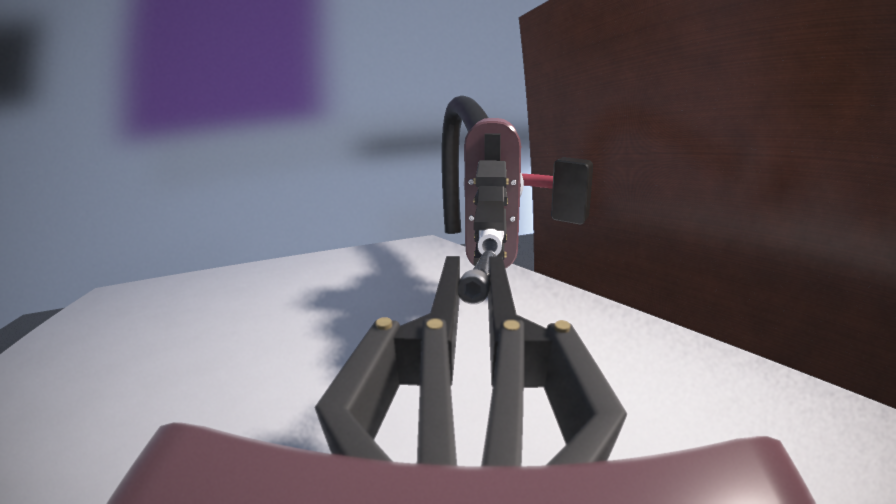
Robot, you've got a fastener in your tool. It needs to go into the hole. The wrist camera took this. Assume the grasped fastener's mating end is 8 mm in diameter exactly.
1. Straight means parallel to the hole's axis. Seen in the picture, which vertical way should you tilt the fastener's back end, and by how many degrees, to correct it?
Down, 2°
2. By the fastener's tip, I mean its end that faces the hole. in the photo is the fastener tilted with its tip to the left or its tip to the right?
right
